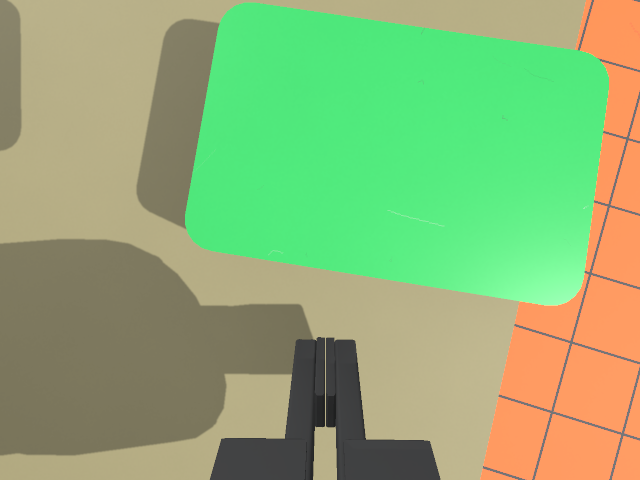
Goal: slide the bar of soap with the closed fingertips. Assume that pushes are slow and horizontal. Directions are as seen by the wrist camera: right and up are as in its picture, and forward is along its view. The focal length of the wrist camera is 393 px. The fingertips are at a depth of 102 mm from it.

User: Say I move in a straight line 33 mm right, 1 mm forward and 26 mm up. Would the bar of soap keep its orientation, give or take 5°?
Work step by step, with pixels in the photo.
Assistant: The push goes from (325, 352) to (451, 251).
In the photo, it goes mostly right.
The center of mass is at (387, 164).
The push's line passes below the center of mass.
Pushing right, below the center of mass, turns it counterclockwise.
Answer: No

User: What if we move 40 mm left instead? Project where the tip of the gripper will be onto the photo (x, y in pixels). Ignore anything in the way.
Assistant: (171, 352)
